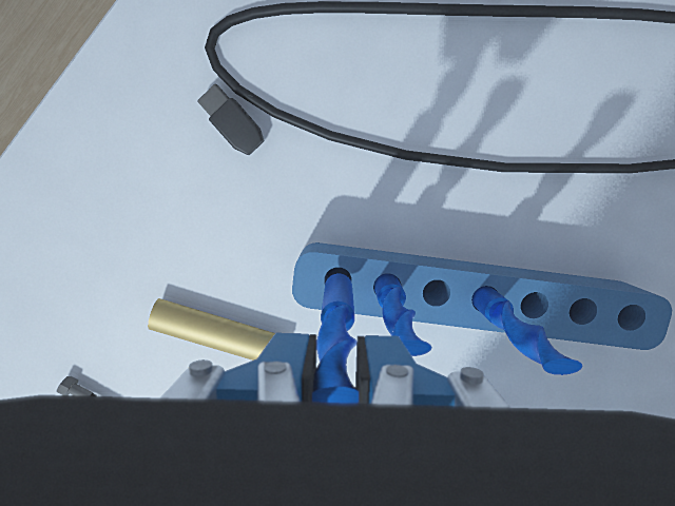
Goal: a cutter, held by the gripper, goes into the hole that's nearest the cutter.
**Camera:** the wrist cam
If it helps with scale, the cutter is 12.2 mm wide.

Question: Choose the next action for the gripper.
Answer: It's lined up and straight, so slide it straight in.

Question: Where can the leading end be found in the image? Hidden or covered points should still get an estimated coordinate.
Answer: [338, 286]

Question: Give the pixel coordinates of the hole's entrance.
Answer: [338, 280]

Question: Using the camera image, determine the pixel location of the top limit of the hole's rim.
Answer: [338, 267]

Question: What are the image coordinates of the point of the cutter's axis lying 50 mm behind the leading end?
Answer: [337, 327]

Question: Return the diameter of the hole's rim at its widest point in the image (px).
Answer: 28 px

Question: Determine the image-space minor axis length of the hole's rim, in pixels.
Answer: 27 px

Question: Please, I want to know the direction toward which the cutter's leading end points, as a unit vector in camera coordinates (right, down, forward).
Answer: [0.01, -0.20, 0.98]

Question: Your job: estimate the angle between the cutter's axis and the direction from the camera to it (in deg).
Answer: 15.8 degrees

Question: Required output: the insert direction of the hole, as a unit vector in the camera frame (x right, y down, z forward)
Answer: [0.01, -0.19, 0.98]

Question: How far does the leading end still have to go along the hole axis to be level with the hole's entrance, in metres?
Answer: Hard to tell when looking along the axis: about 0.0030 to 0.0230 m. A side view would settle it.

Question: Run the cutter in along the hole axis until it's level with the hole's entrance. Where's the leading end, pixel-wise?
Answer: [338, 280]
